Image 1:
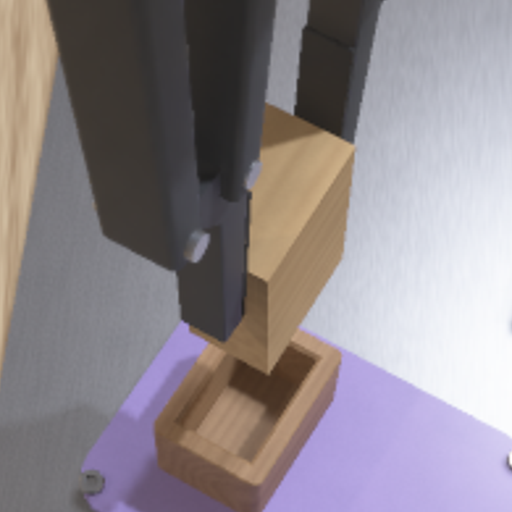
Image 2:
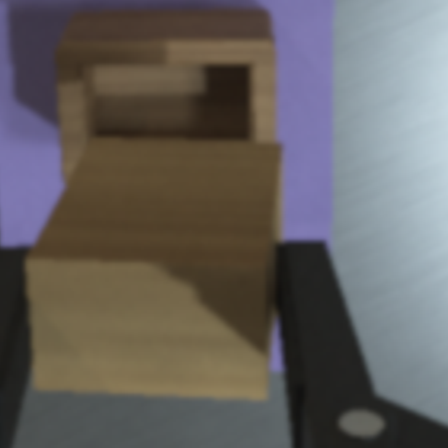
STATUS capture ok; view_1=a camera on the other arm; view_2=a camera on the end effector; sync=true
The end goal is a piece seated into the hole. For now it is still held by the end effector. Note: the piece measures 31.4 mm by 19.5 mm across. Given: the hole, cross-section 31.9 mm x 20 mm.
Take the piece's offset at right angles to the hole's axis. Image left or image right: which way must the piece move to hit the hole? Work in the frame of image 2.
Image left
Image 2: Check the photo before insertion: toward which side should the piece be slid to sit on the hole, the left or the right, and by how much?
The left, 5.4 mm
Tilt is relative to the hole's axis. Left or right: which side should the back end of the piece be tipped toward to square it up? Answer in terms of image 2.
Right
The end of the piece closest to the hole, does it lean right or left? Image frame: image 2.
It leans right.
